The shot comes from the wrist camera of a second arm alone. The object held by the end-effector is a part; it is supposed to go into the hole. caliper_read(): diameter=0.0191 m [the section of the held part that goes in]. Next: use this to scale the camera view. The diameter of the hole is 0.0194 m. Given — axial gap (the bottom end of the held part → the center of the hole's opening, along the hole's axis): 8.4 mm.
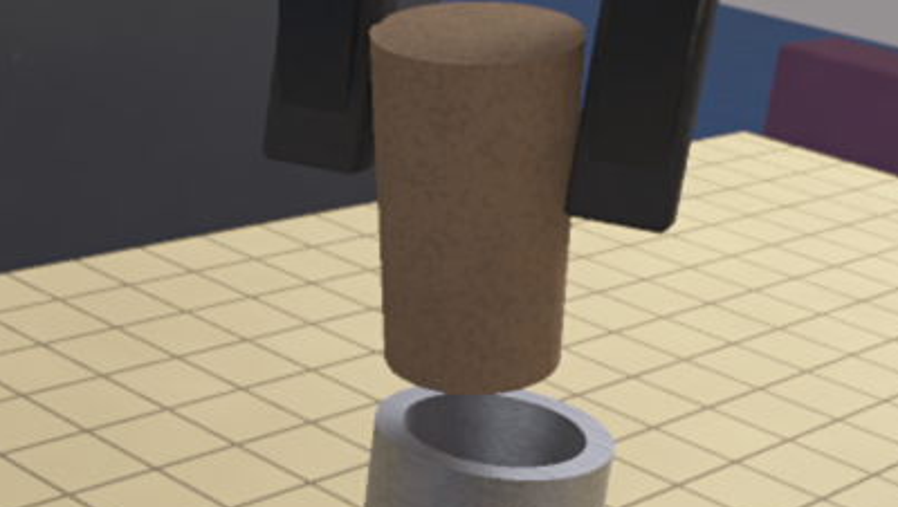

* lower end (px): (472, 354)
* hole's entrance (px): (494, 428)
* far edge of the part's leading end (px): (477, 317)
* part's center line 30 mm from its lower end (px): (477, 69)
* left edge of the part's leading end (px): (384, 351)
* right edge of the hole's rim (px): (586, 442)
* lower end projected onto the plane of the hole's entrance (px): (461, 430)
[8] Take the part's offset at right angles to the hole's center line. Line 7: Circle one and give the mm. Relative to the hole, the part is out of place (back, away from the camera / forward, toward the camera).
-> Forward, toward the camera, 1.7 mm
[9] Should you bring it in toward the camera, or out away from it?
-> Out away from it
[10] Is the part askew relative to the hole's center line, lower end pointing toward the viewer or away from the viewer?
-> away
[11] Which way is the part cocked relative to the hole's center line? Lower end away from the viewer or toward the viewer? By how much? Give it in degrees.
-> away, 6 deg
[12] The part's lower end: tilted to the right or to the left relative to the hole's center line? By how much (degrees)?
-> right, 6 deg
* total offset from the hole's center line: 3.8 mm
